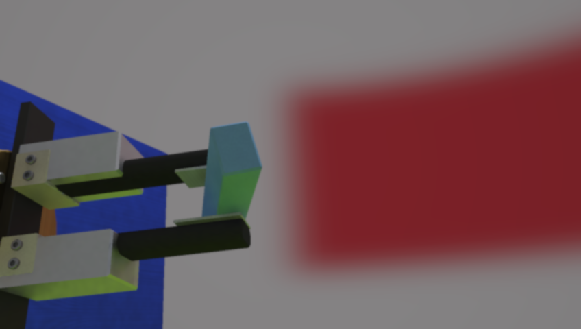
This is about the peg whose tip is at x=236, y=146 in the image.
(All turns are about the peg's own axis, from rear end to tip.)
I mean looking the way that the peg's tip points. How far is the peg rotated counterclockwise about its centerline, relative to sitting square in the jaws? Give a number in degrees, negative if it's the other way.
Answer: -13

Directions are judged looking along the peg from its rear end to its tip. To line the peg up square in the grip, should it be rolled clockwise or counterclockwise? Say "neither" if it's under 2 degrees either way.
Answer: counterclockwise

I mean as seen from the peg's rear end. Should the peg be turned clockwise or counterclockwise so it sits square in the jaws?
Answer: counterclockwise
